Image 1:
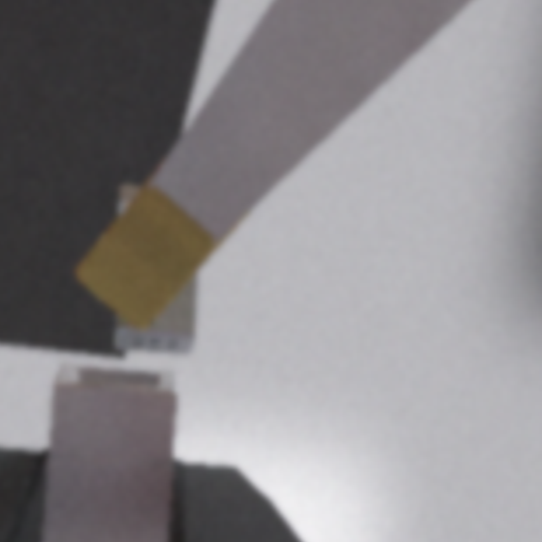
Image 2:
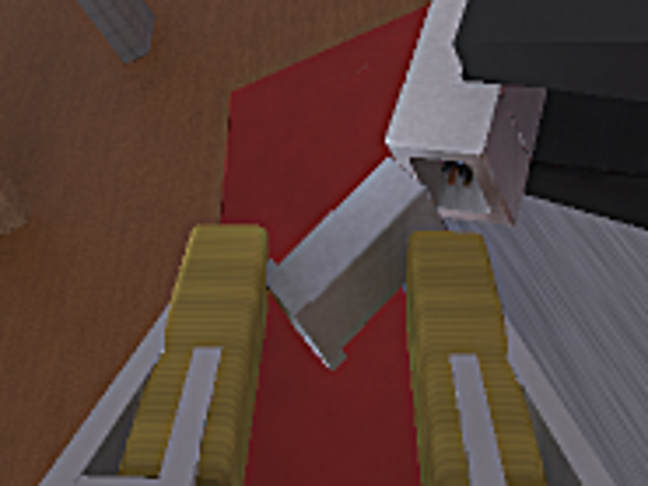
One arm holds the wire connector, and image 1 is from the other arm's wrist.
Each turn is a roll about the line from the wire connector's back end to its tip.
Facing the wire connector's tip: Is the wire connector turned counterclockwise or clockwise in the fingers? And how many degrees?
clockwise, 32°
